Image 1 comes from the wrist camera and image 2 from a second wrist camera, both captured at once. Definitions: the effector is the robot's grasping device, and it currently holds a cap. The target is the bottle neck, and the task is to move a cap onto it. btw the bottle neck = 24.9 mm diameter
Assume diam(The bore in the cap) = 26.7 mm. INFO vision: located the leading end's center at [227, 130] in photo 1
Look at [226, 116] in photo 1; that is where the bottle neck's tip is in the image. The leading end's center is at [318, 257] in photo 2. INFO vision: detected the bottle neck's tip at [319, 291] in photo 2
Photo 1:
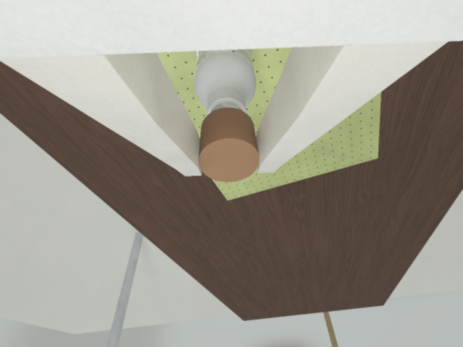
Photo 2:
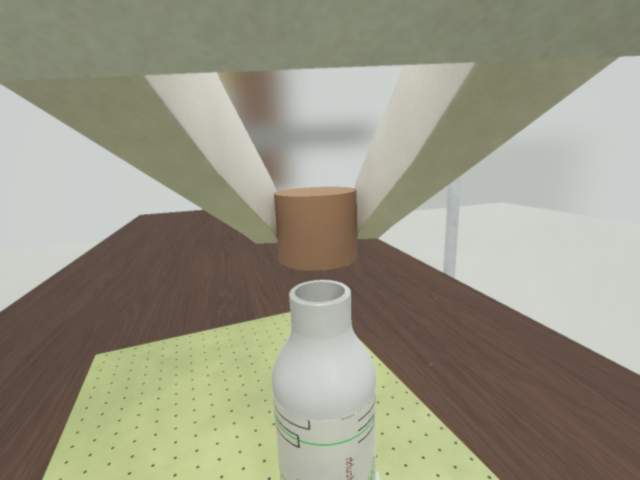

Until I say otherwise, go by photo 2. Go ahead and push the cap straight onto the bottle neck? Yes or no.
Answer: Yes. It's lined up and straight, so guide it straight on.

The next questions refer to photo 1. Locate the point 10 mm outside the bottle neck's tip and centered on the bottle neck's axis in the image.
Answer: [227, 126]

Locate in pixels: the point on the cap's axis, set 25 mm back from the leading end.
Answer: [229, 160]

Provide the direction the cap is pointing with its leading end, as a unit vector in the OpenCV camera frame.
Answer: [-0.04, -0.73, 0.68]

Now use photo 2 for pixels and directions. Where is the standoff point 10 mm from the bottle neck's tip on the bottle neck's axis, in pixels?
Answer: [318, 267]

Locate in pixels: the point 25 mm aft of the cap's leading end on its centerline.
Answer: [315, 194]

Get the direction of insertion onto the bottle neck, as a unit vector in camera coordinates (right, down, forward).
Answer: [0.04, 0.97, 0.25]

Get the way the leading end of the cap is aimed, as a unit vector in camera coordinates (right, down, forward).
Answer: [0.04, 0.97, 0.25]

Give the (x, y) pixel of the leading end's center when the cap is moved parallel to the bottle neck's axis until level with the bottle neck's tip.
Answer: [319, 291]

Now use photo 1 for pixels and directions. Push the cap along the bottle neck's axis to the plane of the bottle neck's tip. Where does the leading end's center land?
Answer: [226, 116]

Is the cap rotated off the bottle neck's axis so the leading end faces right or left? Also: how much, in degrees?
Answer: 0 degrees
